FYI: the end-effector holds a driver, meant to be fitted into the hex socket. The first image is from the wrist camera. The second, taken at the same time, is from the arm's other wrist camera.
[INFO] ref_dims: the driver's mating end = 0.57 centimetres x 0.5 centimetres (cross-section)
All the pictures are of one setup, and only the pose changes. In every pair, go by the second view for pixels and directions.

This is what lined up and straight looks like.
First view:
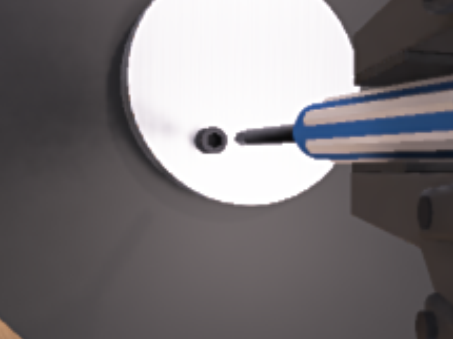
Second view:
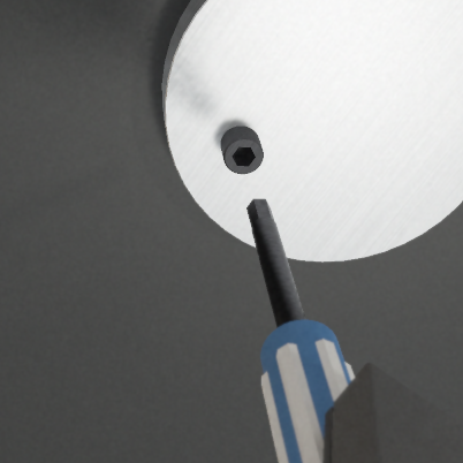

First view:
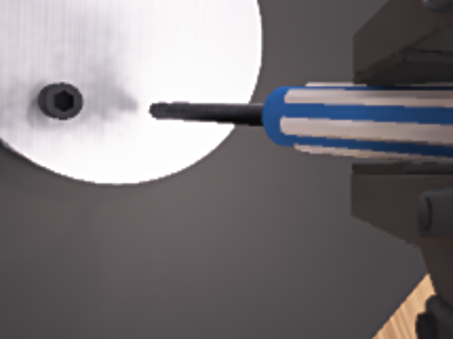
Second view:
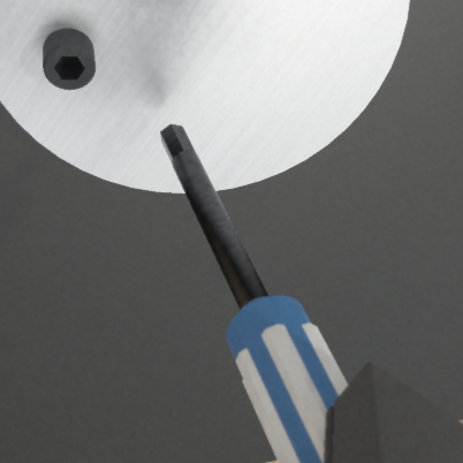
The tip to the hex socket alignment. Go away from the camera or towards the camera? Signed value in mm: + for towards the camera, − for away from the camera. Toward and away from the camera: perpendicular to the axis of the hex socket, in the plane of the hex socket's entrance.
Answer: 16.5
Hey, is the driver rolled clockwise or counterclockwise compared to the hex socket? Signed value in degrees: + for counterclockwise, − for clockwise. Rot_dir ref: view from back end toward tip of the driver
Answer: -18
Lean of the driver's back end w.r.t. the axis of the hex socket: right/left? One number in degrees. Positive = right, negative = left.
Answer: 10
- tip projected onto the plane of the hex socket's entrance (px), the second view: (170, 127)
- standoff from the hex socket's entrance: 2.5 mm

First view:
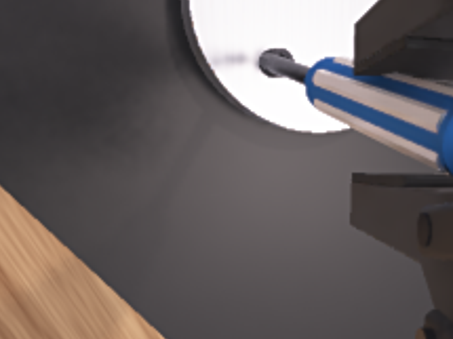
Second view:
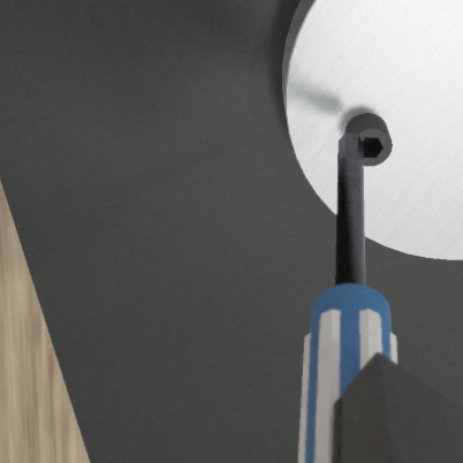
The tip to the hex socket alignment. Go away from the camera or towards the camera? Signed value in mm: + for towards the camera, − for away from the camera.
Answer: -5.0
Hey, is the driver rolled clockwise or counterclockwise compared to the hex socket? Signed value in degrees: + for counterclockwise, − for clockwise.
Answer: -1
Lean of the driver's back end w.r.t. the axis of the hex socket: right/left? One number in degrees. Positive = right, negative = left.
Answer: -8
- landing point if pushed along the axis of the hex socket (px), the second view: (348, 133)
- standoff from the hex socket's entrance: 4.1 mm

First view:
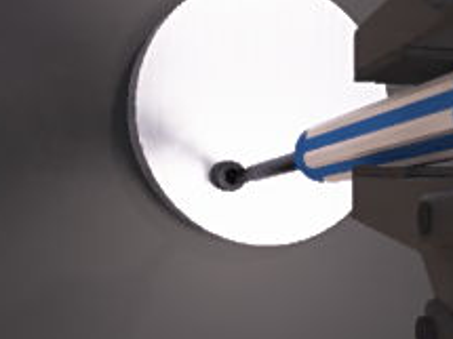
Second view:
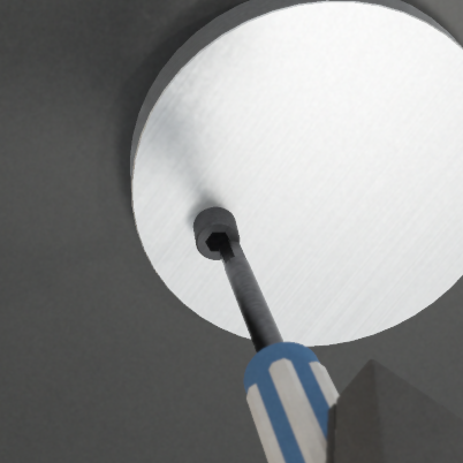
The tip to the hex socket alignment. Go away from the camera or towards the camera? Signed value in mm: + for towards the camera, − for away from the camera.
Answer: 2.3
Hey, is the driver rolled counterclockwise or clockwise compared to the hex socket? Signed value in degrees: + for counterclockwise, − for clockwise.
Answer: -16
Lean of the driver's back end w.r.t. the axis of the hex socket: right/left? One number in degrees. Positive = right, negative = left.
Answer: 4
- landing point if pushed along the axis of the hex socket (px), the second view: (229, 248)
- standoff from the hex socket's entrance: 0.8 mm

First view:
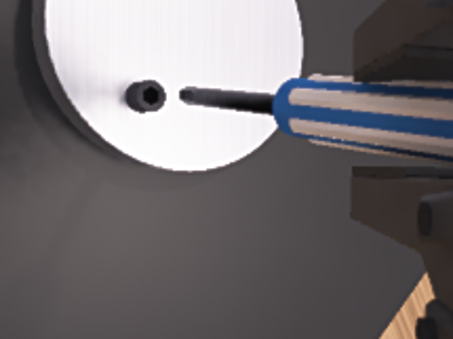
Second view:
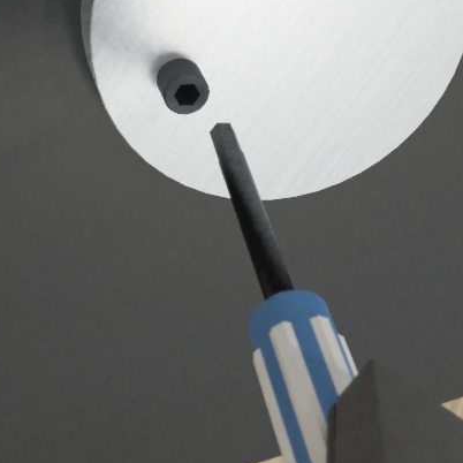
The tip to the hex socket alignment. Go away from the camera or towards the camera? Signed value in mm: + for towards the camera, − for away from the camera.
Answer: 5.2
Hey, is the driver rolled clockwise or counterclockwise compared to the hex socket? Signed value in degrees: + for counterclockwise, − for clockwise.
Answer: -1
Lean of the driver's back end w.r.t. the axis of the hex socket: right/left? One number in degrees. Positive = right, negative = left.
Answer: -5
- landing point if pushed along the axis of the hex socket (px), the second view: (208, 106)
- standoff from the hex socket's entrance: 11.4 mm

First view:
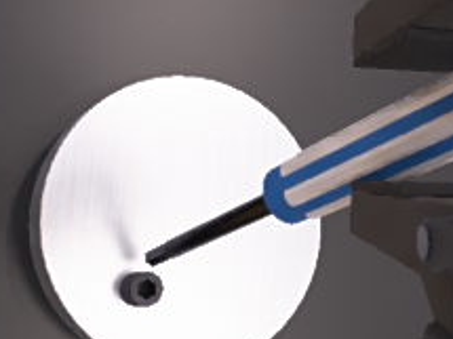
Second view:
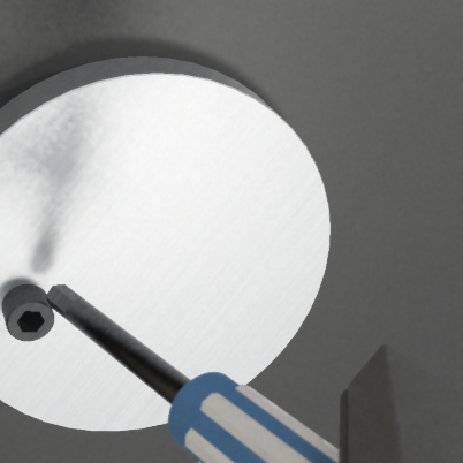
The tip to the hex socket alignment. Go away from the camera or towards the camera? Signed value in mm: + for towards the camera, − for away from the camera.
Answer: -5.3
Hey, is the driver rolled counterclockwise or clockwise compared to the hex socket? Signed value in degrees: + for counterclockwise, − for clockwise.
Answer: -1
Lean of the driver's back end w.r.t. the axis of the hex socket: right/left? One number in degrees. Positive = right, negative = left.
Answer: 17
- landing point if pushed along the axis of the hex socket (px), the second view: (55, 291)
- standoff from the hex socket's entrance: 1.3 mm
